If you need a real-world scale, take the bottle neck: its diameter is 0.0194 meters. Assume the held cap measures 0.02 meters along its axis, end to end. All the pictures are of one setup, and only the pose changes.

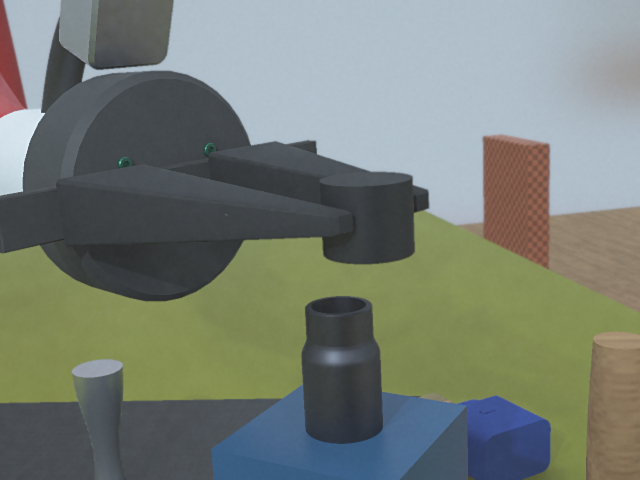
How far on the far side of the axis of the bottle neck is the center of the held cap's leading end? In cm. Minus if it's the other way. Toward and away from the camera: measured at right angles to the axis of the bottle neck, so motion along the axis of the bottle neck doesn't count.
-1.23

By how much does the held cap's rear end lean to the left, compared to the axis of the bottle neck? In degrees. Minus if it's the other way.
0.0

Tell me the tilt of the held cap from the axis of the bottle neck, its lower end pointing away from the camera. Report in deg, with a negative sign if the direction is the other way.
0.0

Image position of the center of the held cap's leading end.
[368, 253]

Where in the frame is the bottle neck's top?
[338, 305]

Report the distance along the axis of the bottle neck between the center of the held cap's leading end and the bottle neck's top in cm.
1.79 cm

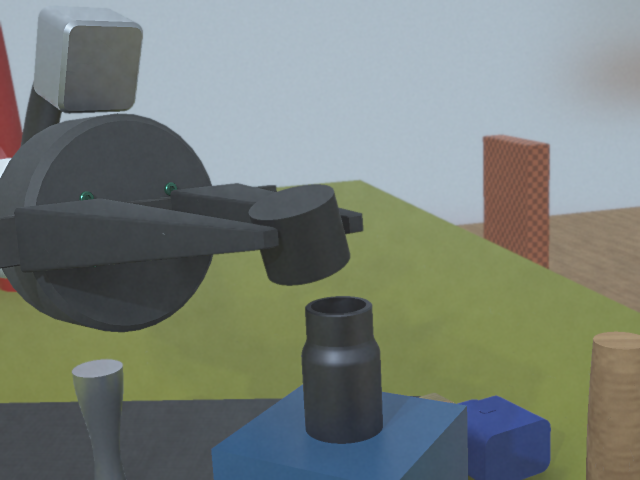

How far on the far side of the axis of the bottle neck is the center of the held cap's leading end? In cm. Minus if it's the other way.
0.26

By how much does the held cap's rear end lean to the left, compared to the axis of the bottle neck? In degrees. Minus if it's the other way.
11.3

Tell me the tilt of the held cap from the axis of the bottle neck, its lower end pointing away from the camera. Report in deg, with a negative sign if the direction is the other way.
9.4

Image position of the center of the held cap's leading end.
[309, 265]

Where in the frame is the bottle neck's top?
[338, 305]

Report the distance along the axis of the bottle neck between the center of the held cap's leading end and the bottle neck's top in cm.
1.14 cm
